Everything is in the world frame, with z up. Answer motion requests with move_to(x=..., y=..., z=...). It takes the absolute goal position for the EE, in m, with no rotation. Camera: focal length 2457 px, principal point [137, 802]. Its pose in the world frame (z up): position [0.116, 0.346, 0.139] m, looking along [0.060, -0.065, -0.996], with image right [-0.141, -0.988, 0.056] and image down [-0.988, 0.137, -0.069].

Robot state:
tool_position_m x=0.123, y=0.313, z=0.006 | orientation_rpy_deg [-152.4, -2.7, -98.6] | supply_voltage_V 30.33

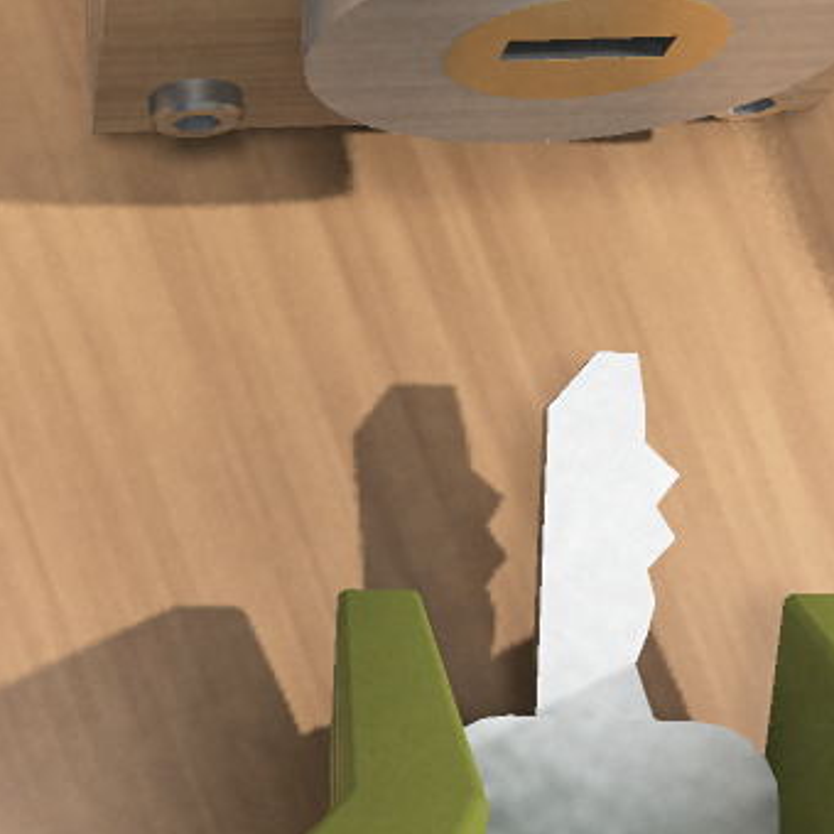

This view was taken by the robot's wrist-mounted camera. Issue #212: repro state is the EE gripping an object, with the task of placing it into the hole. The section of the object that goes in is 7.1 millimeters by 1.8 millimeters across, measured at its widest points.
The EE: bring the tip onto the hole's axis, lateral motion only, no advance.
move_to(x=0.123, y=0.318, z=0.024)
